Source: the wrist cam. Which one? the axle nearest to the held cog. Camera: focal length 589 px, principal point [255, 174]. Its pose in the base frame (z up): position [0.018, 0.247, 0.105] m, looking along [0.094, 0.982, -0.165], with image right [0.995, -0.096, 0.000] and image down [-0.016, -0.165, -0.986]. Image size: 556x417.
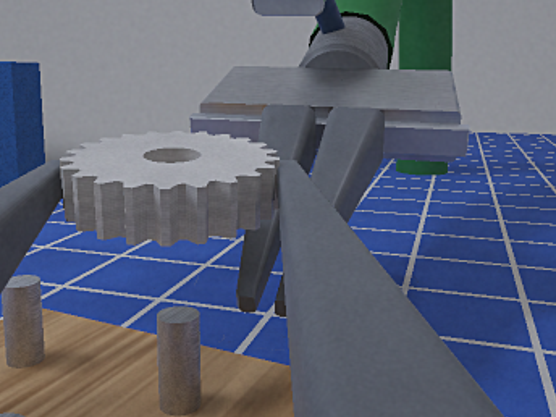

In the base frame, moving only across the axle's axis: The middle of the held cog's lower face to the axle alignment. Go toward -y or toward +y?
-y
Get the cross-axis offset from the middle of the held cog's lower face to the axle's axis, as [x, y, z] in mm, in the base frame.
[0.7, -2.6, 0.0]
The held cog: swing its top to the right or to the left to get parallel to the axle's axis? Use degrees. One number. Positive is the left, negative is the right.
0.1
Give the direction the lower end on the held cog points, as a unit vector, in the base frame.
[-0.01, 0.13, -0.99]
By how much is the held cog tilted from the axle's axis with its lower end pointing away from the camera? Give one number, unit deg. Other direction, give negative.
7.6
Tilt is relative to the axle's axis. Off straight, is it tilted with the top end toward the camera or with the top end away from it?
Top toward
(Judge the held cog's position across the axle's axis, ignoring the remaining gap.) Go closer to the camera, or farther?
Closer.
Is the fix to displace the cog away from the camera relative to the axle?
No
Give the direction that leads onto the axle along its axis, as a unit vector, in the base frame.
[0.00, 0.00, -1.00]
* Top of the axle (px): [178, 314]
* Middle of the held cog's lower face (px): [173, 203]
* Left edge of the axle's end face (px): [156, 315]
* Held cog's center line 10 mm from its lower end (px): [172, 168]
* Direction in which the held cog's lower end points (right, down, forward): [-0.02, 0.96, 0.29]
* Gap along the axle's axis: 30.9 mm
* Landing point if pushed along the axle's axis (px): [175, 310]
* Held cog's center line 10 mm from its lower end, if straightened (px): [172, 167]
